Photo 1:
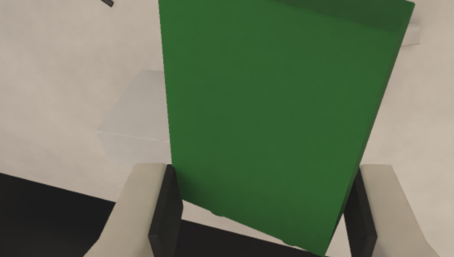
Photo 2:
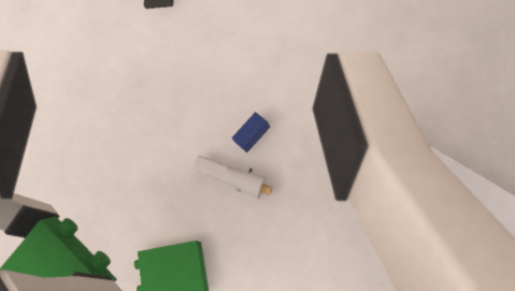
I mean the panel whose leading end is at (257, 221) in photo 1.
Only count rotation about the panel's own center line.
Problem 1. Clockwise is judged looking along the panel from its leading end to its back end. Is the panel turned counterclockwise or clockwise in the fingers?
Counterclockwise

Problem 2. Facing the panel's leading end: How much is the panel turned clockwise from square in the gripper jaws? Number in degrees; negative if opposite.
-24.0

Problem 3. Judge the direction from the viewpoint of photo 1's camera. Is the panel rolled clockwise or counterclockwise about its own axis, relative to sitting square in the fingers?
Clockwise
